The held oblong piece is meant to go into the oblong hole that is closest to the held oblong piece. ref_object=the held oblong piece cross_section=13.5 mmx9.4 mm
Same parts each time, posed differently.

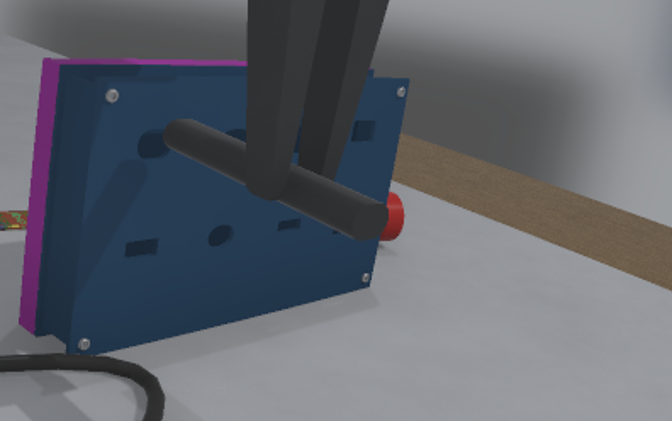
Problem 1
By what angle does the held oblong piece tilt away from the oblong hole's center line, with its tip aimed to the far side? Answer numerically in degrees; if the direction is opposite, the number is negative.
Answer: 3
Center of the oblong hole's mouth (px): (155, 144)

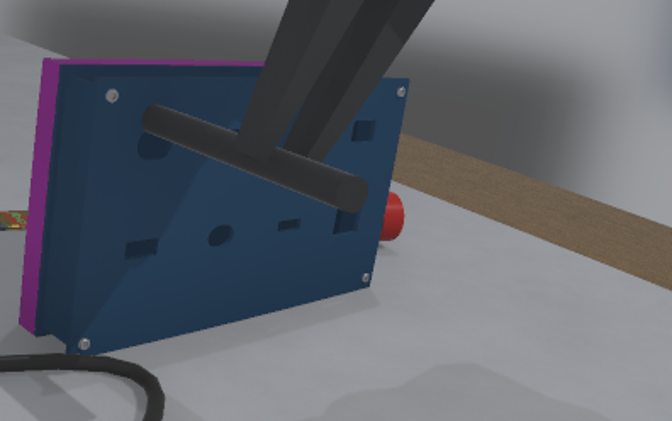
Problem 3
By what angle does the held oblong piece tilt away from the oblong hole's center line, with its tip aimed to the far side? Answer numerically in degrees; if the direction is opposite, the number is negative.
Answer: 0
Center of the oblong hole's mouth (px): (155, 144)

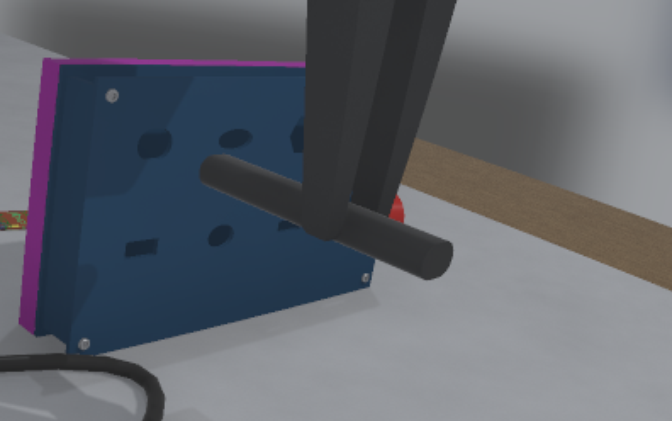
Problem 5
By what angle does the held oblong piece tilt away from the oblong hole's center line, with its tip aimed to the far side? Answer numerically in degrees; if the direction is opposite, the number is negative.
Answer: 0
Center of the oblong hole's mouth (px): (155, 144)

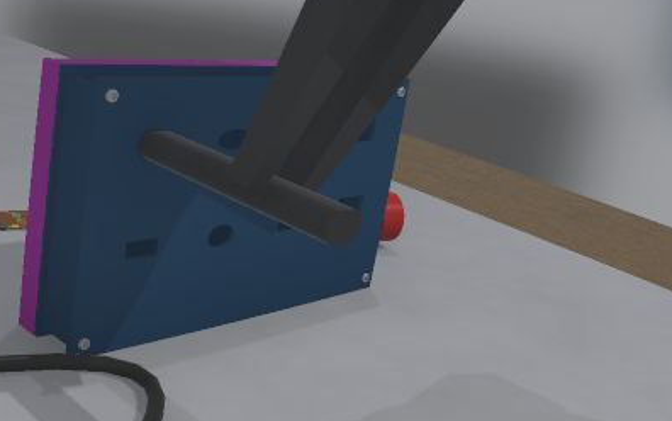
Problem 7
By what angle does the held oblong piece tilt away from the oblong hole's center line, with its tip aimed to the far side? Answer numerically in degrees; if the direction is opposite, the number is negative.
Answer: 2
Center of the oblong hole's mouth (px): (155, 144)

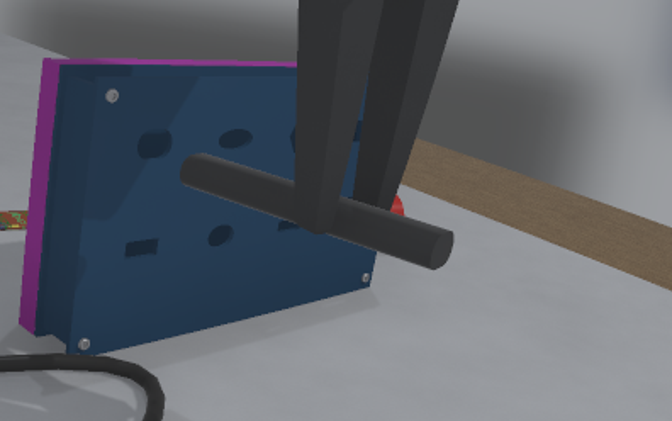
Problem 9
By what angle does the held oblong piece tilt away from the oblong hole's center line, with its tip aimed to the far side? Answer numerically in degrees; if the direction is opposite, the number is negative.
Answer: -9
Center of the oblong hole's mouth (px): (155, 144)

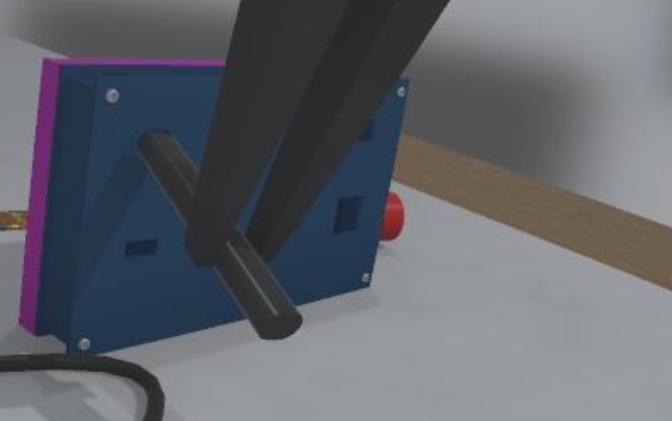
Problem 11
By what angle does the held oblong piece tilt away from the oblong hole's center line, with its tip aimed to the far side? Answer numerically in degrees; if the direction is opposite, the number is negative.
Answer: 3
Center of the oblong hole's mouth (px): (155, 144)
